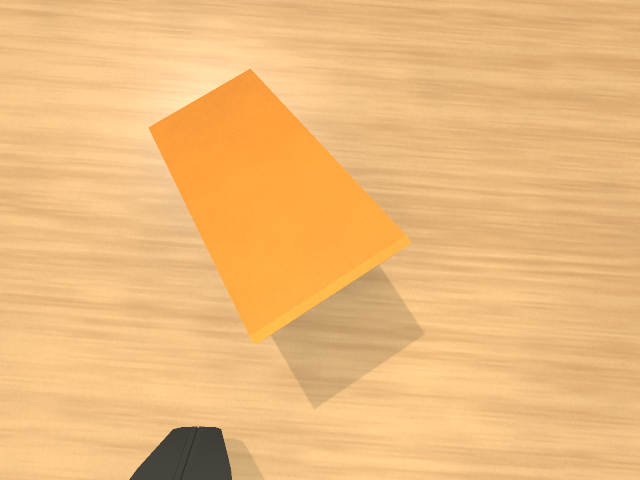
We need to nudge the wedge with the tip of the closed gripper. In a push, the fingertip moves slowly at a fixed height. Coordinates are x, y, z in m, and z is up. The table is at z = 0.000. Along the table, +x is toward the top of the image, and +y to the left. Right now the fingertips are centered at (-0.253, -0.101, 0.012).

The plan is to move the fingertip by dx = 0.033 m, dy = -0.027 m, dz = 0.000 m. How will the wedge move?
It slides, and turns counterclockwise by about 10° (seen from above).

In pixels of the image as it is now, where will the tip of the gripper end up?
(301, 308)

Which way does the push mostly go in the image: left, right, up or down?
up
